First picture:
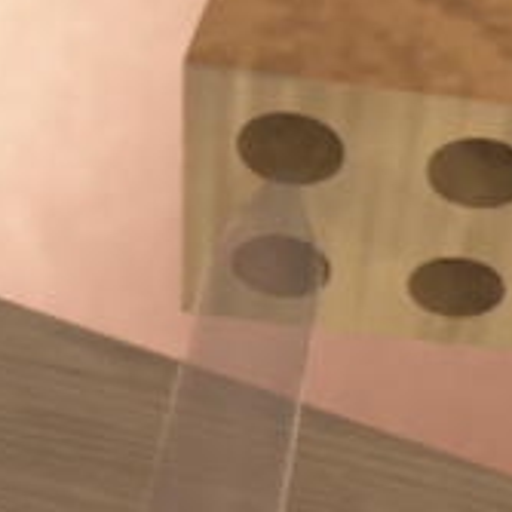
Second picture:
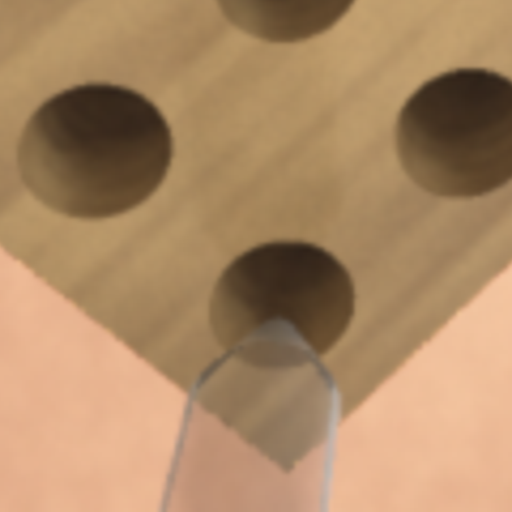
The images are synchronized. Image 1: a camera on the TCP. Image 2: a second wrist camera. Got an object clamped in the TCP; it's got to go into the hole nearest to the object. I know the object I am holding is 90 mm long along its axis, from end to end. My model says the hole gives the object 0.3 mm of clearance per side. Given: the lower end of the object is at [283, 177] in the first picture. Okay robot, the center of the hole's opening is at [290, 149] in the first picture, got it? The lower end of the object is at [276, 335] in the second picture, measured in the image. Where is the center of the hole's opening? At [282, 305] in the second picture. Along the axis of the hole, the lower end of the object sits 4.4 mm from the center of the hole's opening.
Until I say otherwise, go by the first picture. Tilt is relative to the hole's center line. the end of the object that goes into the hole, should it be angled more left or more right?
right
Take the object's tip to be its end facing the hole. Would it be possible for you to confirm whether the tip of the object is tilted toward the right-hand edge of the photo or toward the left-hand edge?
It is tilted toward the left-hand edge.
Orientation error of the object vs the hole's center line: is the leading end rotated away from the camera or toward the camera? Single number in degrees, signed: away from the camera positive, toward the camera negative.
-3
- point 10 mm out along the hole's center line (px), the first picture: [271, 217]
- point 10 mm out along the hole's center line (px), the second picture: [270, 375]
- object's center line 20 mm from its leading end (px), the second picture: [250, 476]
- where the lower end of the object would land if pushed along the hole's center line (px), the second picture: [281, 305]
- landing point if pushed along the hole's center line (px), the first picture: [291, 149]
